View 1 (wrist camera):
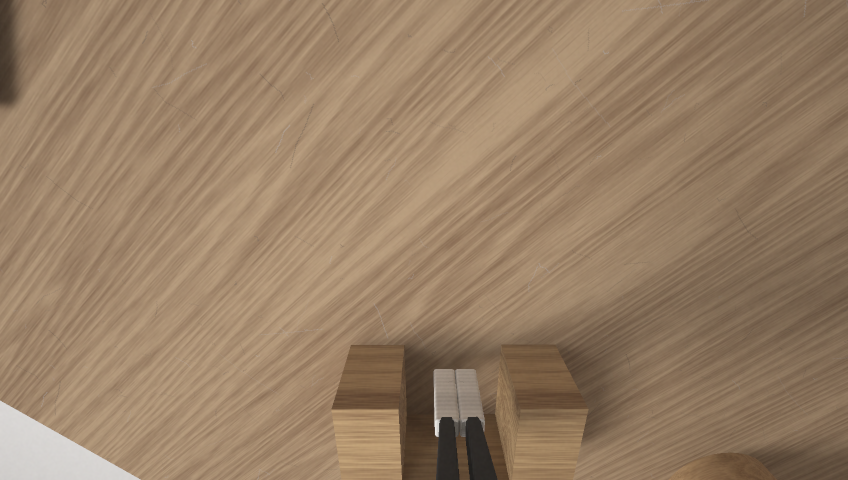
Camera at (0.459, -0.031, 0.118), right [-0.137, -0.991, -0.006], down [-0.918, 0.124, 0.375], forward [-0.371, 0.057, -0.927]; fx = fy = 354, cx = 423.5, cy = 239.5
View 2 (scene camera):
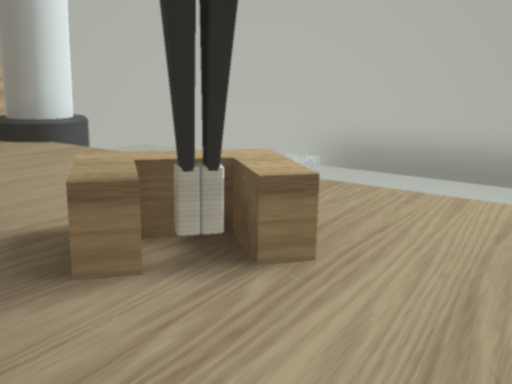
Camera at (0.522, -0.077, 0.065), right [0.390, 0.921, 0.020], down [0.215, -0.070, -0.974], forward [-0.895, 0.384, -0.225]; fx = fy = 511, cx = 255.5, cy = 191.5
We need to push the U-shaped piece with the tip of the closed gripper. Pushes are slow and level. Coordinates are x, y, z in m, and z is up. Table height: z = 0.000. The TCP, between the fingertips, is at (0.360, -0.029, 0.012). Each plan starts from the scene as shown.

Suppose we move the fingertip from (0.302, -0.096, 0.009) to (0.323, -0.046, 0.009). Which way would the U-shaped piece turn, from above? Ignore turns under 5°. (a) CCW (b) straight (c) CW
b

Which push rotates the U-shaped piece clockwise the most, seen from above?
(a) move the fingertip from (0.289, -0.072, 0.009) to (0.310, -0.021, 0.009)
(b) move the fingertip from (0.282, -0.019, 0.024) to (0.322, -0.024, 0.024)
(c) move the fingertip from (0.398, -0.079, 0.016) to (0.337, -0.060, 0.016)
(c)

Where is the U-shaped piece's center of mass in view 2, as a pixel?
(186, 200)

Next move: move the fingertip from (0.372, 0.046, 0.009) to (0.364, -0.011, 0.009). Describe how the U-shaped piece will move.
It slides, and turns clockwise by about 20° (seen from above).

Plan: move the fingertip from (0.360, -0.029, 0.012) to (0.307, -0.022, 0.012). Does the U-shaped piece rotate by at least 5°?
No

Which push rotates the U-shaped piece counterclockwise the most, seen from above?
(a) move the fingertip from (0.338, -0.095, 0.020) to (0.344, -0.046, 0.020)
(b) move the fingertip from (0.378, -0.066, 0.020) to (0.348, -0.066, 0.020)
(a)

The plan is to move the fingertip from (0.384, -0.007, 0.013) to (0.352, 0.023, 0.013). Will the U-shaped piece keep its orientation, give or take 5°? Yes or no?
No

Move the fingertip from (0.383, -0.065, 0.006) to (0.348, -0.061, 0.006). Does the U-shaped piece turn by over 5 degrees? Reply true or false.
true

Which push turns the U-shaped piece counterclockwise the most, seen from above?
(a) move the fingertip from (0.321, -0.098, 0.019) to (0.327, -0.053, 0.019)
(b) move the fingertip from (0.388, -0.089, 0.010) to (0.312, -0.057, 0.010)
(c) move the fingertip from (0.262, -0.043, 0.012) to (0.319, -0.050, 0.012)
(c)
